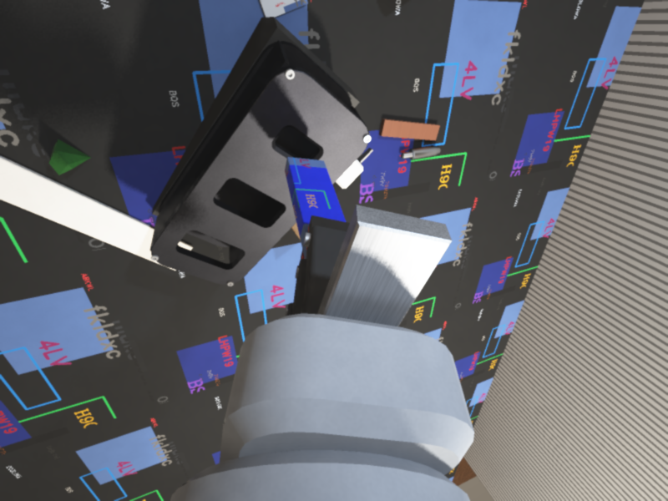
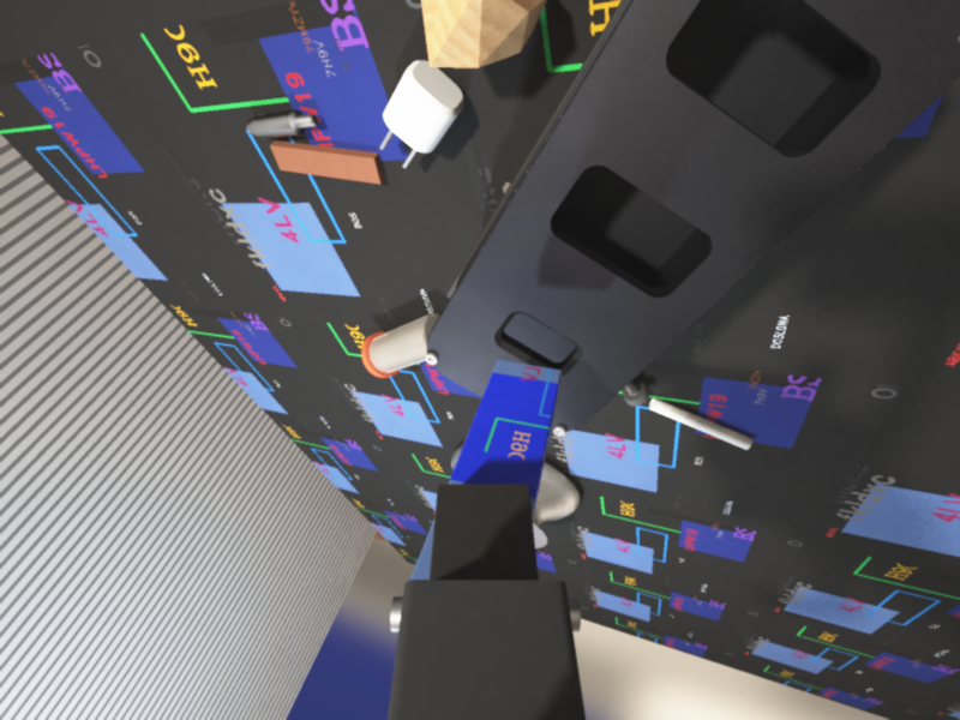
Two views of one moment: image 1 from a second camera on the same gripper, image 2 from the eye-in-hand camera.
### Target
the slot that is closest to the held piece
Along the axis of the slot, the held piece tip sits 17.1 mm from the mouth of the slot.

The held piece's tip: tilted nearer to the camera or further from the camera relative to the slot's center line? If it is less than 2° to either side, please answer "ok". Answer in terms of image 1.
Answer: nearer
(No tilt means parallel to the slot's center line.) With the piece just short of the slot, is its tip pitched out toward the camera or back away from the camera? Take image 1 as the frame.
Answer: Out toward the camera
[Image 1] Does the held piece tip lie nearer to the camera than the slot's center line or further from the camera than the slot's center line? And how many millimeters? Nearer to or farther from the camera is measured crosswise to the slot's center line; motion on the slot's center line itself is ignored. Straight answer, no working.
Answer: further, 0.8 mm
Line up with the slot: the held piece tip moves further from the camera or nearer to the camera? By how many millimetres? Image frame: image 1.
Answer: nearer, 0.8 mm
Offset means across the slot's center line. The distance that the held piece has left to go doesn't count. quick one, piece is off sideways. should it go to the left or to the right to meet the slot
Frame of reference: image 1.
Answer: to the left
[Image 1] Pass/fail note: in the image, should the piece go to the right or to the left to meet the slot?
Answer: To the left
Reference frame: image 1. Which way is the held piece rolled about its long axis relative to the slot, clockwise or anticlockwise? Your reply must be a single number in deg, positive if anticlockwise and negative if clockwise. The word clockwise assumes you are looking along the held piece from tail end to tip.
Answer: 28
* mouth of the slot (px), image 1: (298, 148)
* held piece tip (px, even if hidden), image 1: (304, 165)
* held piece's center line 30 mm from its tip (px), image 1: (314, 201)
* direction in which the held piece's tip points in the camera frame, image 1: [-0.23, -0.74, 0.64]
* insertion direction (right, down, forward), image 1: [-0.21, -0.70, 0.68]
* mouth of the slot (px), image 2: (538, 345)
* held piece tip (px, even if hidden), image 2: (528, 375)
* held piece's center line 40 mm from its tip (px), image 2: (501, 466)
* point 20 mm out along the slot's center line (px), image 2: (529, 382)
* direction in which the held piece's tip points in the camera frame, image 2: [0.25, -0.56, 0.79]
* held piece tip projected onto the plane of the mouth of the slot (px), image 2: (535, 344)
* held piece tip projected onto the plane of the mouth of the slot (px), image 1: (299, 149)
